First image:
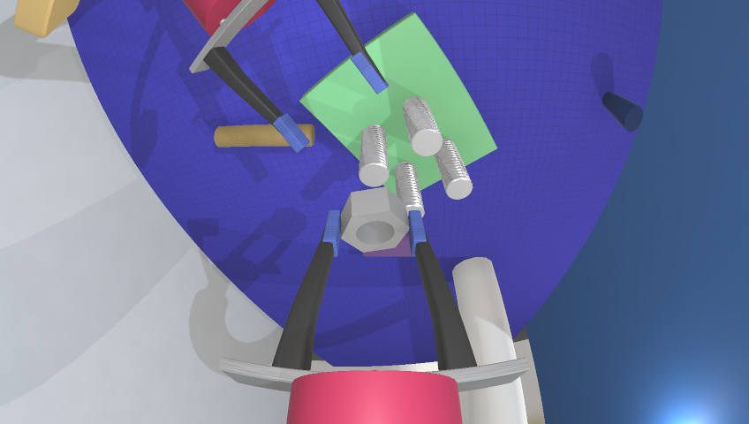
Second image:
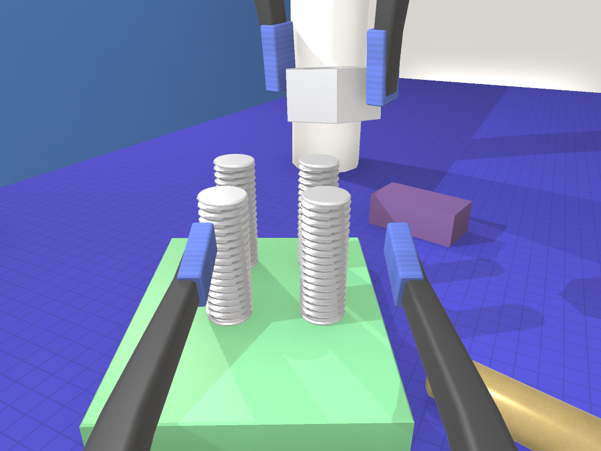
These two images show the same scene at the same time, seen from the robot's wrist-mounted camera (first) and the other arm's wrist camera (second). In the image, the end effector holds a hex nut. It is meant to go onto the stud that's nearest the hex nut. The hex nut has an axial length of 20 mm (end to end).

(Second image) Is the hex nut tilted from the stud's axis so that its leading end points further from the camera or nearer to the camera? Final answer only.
Nearer

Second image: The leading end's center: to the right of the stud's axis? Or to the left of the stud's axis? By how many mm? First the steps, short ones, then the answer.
Leading end at (331, 117), stud at (326, 193)
Gap along the axis ≈ 35.3 mm
Pushed straight on, it lands at (329, 193)
Its miss has a component of 2.9 px to the right
Scale that way ≈ 2.15 px/mm
Offset = 2.9 / 2.15 = 1.3 mm
Answer: Right, 1.3 mm
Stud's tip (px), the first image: (373, 175)
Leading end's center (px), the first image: (372, 209)
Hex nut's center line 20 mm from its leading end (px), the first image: (375, 233)
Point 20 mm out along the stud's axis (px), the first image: (373, 192)
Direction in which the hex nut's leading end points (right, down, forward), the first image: [-0.08, -0.74, 0.67]
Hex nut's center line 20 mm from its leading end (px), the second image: (331, 68)
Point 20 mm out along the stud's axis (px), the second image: (327, 152)
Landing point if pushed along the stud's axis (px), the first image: (372, 177)

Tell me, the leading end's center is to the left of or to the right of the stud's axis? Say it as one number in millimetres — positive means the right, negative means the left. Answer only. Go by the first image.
-0.6
